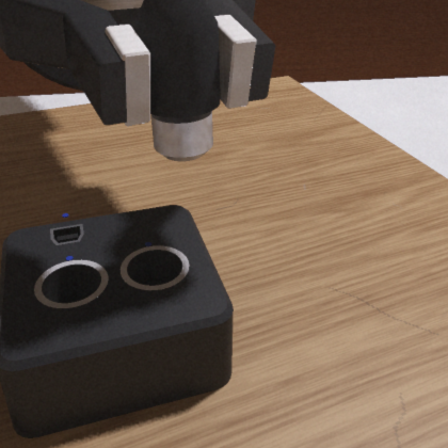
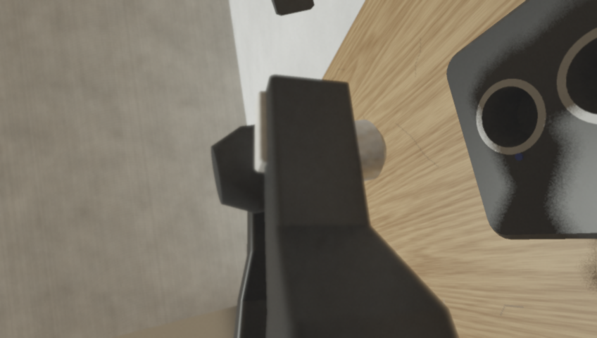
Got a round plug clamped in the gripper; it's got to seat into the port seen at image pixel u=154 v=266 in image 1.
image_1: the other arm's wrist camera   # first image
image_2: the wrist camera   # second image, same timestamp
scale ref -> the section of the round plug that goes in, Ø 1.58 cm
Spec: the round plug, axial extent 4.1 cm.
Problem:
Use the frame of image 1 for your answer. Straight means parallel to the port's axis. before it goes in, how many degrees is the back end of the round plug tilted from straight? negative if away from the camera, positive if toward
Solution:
-2°
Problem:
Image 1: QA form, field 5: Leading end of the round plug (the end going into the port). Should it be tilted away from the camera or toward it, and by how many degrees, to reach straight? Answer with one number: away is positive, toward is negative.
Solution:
2°
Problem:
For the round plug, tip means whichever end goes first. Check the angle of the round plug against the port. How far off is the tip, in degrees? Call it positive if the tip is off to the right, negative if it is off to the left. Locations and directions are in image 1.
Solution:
+2°
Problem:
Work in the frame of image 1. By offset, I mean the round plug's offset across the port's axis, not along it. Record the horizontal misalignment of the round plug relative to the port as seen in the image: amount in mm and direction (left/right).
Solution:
9.7 mm right
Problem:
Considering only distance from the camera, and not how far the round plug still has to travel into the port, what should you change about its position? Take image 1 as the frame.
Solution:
Move it closer to the camera
